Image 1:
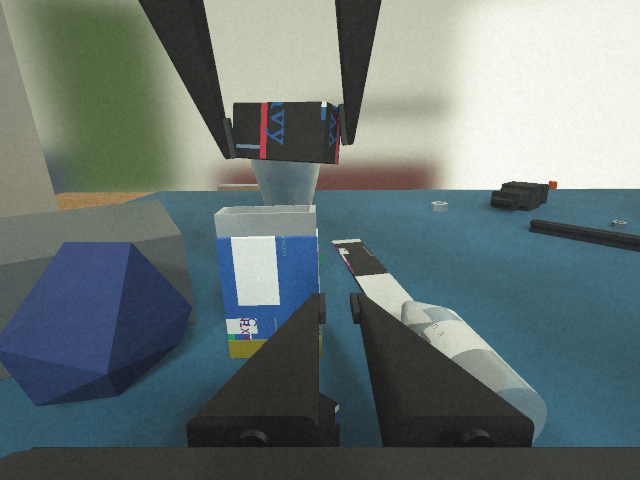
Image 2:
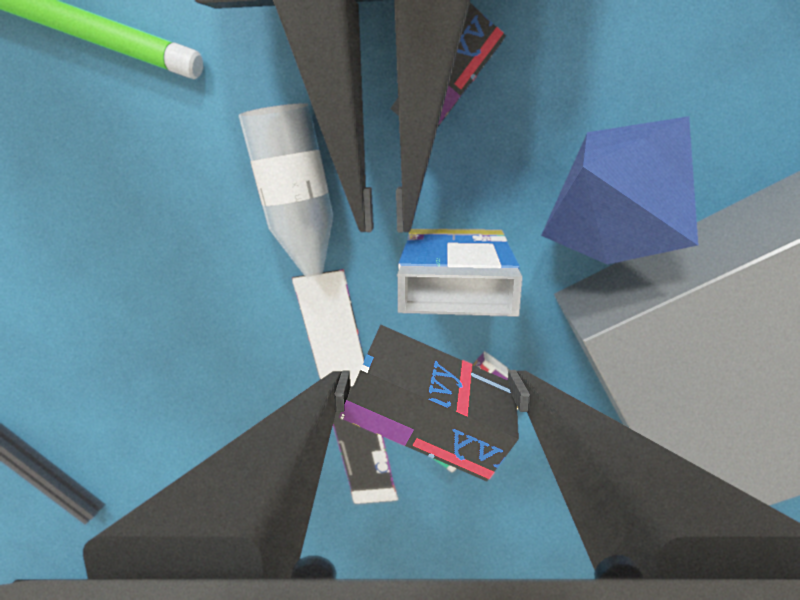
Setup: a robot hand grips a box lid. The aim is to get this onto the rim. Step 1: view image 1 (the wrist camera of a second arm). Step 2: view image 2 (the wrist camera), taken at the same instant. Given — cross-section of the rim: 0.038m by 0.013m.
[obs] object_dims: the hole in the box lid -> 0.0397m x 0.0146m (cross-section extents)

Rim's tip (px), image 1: (267, 209)
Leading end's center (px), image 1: (285, 161)
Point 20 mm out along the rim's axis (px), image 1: (262, 157)
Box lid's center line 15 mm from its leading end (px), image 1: (286, 124)
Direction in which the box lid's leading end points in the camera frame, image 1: [-0.07, 0.98, 0.21]
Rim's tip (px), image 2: (458, 295)
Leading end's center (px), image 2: (436, 375)
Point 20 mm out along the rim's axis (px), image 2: (460, 320)
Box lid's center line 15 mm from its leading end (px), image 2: (429, 408)
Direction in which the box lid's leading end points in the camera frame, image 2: [0.18, -0.45, 0.88]
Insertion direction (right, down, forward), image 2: [0.09, -0.35, 0.93]
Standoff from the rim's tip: 0.0167 m
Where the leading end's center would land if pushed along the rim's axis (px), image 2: (437, 349)
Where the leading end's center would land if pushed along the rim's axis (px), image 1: (287, 199)
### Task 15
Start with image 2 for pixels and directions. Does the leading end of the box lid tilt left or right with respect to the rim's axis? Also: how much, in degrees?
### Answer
5° right
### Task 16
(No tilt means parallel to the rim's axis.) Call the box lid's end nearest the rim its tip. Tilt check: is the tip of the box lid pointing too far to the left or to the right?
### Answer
right
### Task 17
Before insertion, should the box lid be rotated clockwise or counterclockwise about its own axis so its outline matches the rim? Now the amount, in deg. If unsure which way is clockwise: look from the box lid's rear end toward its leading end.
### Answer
23° counterclockwise
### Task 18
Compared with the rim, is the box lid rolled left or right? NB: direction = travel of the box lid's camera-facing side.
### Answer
Right
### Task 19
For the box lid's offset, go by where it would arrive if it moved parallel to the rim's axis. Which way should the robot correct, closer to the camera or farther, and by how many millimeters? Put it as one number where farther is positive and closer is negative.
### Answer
-19.0 mm
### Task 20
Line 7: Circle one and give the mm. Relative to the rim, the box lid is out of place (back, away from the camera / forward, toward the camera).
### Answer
Back, away from the camera, 19.0 mm
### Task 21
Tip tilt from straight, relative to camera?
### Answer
6° toward the camera.
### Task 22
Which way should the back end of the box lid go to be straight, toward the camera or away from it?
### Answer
Toward the camera, by 6°.
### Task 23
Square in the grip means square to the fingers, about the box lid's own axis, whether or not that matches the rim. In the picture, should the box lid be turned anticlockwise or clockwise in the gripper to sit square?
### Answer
anticlockwise
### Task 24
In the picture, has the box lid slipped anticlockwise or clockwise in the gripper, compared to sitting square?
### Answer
clockwise
